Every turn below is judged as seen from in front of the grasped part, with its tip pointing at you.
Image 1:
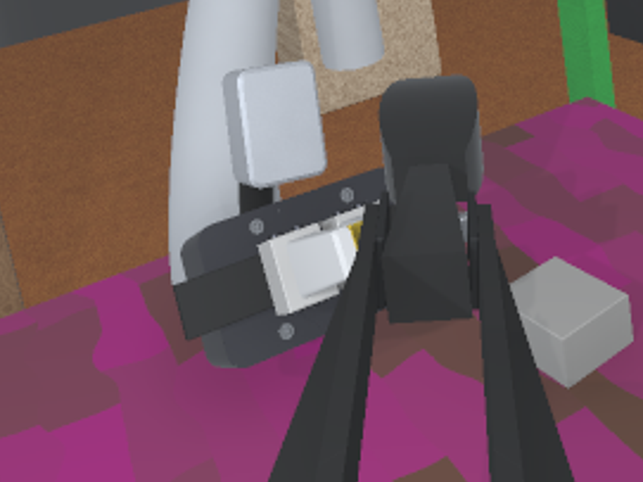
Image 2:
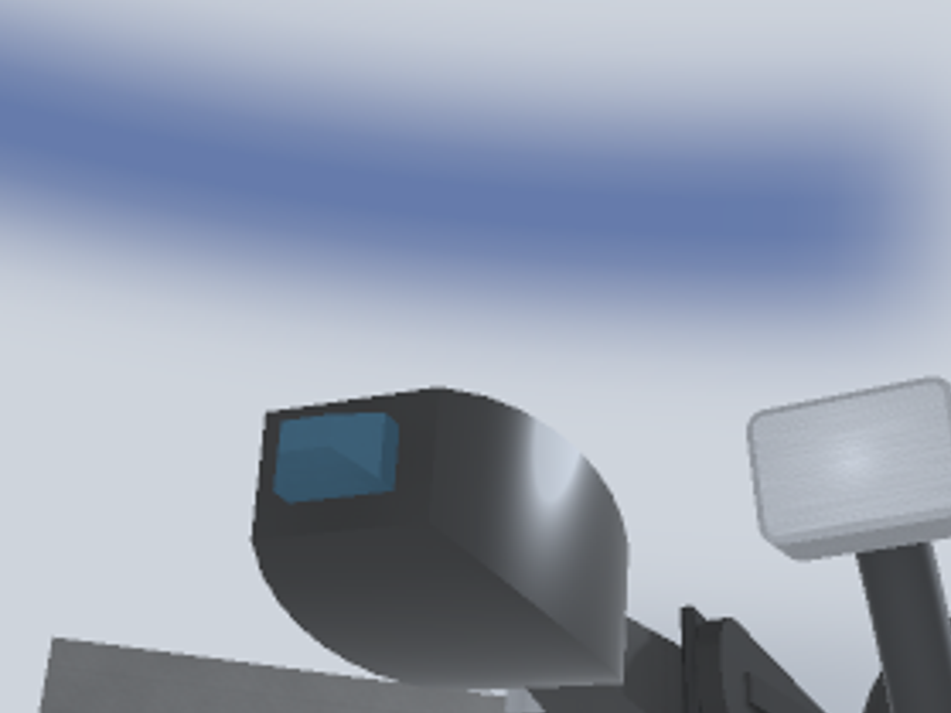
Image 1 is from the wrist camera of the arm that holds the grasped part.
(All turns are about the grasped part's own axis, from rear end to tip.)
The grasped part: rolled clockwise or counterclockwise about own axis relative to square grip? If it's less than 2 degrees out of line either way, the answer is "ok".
clockwise
